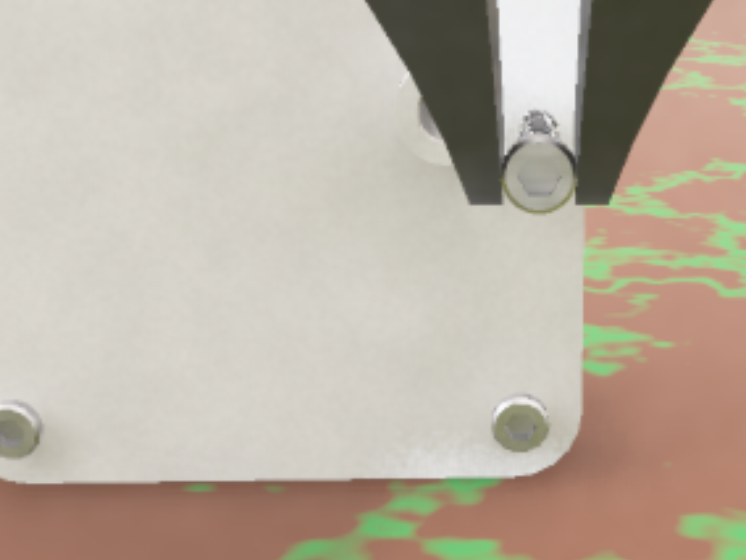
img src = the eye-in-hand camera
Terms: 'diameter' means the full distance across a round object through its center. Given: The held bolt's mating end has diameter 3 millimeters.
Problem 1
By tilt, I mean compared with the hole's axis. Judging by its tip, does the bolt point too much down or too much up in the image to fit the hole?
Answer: down
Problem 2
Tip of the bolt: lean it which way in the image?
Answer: Left
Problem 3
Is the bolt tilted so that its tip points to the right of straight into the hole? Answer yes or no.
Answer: yes
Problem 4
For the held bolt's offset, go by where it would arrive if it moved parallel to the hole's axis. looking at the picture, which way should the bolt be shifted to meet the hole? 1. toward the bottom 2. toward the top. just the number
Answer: 2
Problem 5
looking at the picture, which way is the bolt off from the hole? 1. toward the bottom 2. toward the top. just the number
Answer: 1
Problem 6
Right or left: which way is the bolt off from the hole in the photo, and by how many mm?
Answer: Right, 7.2 mm
